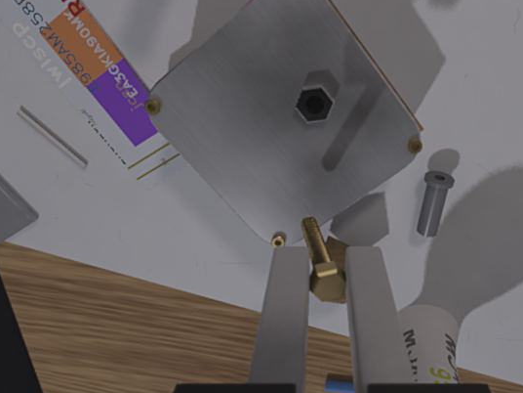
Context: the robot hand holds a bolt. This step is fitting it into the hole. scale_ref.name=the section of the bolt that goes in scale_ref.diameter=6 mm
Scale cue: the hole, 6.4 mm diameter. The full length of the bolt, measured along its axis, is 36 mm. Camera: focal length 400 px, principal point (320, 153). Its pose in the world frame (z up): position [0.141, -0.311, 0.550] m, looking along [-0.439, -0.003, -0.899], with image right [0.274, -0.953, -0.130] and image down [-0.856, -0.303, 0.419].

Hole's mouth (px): (314, 105)
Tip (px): (308, 223)
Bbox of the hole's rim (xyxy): [305, 95, 324, 114]
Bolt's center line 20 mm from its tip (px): (319, 254)
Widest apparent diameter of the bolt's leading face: 17 px
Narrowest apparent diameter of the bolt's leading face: 14 px
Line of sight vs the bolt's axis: 30°
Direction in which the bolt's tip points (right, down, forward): [-0.18, -0.32, 0.93]

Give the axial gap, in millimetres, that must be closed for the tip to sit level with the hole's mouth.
Unclear when looking along the axis: probably 1 to 16 mm. A look from the side would settle it.
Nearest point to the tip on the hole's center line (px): (314, 111)
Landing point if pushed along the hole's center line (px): (309, 210)

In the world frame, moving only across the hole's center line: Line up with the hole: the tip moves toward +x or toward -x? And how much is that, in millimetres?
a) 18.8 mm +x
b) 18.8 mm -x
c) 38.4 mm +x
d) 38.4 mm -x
c

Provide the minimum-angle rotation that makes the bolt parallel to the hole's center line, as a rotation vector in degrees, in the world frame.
[-10, -3, 1]

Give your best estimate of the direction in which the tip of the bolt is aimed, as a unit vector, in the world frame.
[-0.19, 0.27, -0.94]

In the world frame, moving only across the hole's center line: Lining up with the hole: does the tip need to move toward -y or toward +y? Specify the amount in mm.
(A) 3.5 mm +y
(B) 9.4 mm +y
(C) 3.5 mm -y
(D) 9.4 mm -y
B

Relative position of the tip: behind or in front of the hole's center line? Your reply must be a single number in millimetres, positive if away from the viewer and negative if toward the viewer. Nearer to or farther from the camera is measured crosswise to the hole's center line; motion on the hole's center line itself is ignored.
39.8

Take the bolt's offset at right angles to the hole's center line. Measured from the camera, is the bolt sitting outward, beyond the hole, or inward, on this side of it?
Outward

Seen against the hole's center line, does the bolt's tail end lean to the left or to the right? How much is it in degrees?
11° right

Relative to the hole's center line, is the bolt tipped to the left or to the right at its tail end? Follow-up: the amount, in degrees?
11° right
